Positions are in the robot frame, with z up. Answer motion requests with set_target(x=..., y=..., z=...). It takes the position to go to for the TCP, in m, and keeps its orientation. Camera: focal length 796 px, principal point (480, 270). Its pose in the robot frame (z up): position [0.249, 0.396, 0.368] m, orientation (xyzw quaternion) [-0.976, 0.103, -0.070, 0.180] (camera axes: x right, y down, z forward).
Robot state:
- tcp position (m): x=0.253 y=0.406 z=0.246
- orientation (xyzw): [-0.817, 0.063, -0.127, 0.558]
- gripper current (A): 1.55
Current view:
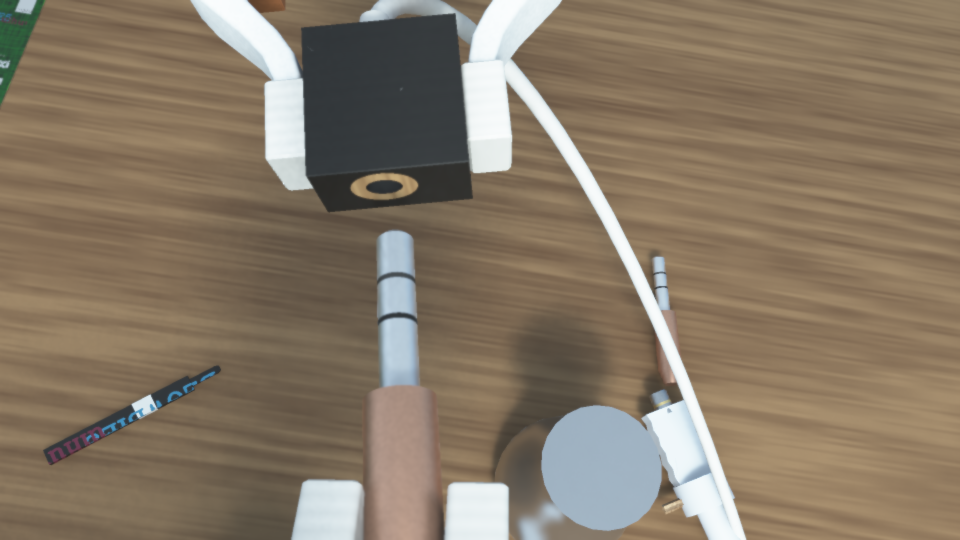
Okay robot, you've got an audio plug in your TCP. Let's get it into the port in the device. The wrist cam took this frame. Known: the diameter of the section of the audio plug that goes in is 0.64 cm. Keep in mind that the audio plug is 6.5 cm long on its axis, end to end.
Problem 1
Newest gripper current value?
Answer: 1.55 A
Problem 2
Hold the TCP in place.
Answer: set_target(x=0.253, y=0.406, z=0.246)
